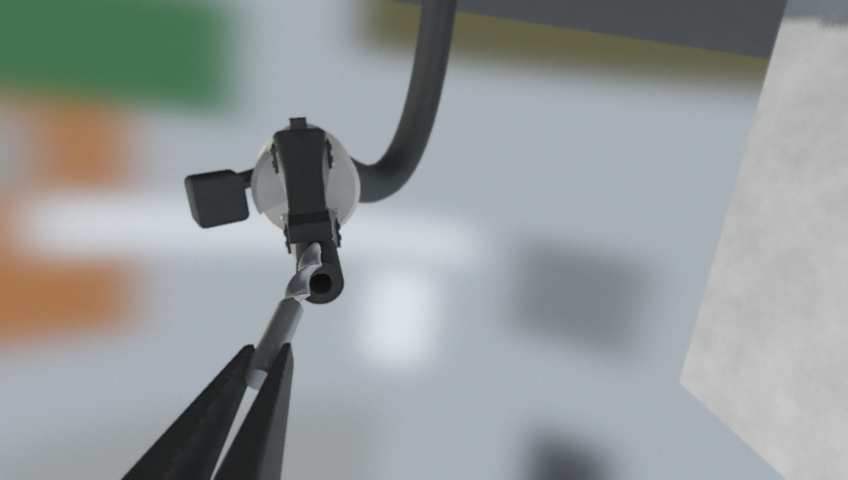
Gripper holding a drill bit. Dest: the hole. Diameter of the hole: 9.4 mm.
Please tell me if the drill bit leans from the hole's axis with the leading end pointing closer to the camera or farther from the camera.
Closer

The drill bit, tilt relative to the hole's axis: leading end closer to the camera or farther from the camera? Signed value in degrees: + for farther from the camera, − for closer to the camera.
-2.6

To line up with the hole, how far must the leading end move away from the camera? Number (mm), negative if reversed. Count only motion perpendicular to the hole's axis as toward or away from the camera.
15.6

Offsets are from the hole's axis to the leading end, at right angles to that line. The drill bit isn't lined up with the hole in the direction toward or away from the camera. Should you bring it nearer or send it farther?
Farther
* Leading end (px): (316, 251)
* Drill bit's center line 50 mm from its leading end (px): (283, 323)
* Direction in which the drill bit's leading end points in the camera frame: [-0.01, -0.41, 0.91]
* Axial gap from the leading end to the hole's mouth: 2.4 mm
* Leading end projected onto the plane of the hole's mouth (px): (315, 249)
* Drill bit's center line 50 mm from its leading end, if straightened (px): (323, 313)
